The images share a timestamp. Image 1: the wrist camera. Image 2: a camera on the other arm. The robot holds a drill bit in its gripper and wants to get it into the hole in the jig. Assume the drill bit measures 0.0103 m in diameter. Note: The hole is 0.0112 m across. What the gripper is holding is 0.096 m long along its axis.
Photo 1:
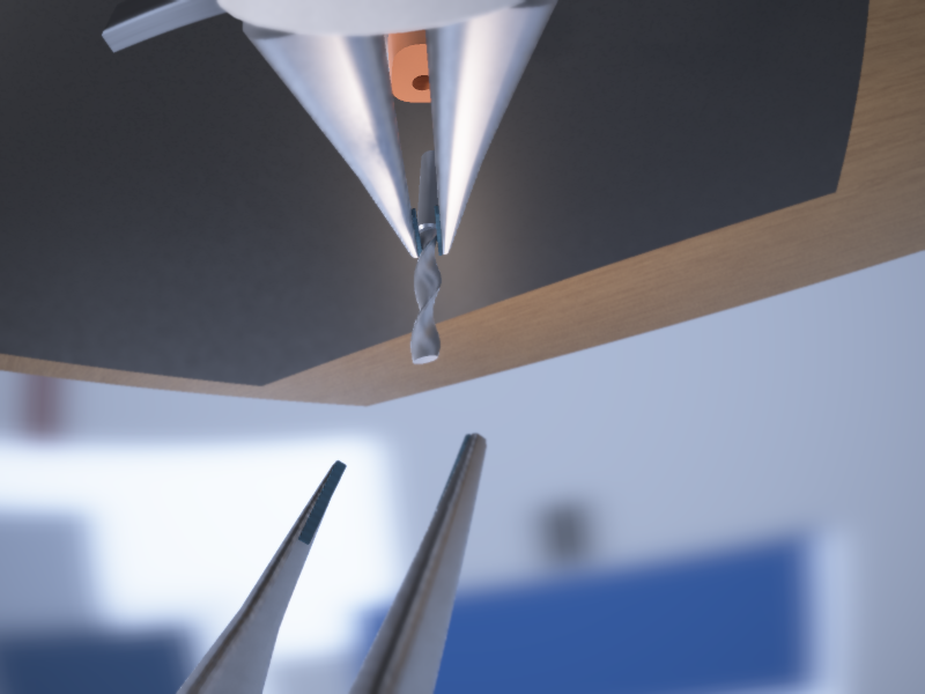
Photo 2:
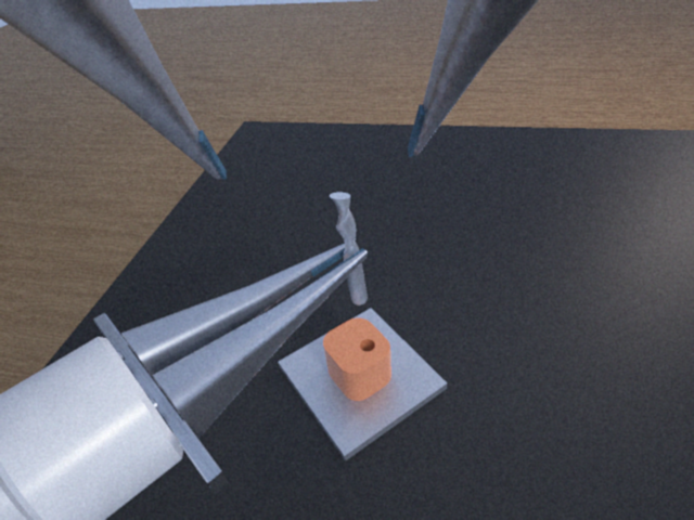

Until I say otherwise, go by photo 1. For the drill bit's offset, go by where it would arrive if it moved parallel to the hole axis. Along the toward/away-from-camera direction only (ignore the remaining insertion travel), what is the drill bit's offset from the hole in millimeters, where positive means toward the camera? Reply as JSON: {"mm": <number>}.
{"mm": 3.5}

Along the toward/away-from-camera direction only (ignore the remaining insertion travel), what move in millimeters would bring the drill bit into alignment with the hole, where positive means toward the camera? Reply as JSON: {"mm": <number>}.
{"mm": -3.5}

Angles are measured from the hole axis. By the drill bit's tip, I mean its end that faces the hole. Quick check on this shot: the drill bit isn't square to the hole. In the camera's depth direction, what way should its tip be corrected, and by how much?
Toward the camera, 10°

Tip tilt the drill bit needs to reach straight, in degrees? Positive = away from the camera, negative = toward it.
-10°

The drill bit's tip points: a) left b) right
b
